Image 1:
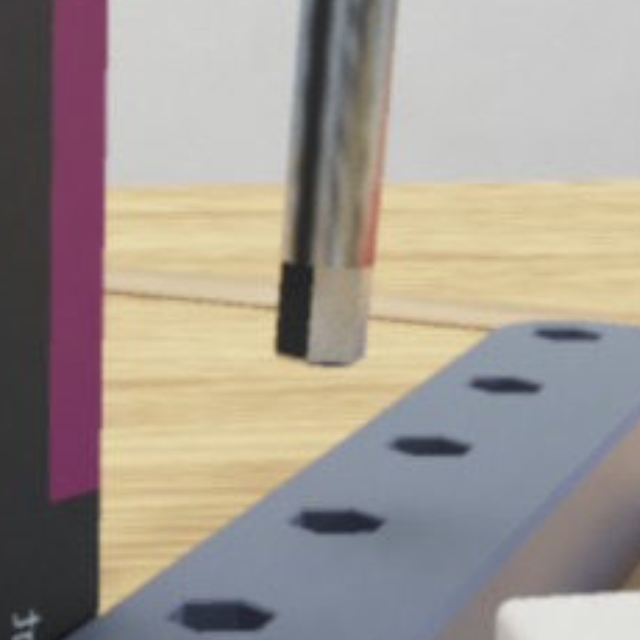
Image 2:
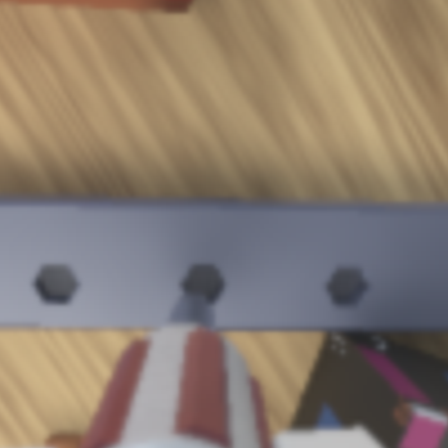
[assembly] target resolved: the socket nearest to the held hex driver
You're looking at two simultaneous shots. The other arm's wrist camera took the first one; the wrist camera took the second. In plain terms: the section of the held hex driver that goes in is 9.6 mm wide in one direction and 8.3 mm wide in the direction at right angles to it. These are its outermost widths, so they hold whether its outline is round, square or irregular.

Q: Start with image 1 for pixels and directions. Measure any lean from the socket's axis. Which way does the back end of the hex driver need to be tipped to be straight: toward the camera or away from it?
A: The back end needs to be tipped toward the camera.
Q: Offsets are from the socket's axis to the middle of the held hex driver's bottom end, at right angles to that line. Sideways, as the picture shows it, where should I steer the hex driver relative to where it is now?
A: Further right
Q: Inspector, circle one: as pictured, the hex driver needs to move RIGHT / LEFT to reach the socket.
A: Right
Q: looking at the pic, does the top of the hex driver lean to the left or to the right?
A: right
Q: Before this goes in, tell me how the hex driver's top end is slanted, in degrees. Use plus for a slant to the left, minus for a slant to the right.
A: -2.2°
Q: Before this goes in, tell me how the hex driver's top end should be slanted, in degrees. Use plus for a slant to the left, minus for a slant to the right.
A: +2.2°
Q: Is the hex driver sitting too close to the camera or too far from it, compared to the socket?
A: Too far
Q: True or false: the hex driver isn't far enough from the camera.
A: False
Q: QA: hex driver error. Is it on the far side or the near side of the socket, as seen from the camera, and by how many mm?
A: Far side, 4 mm
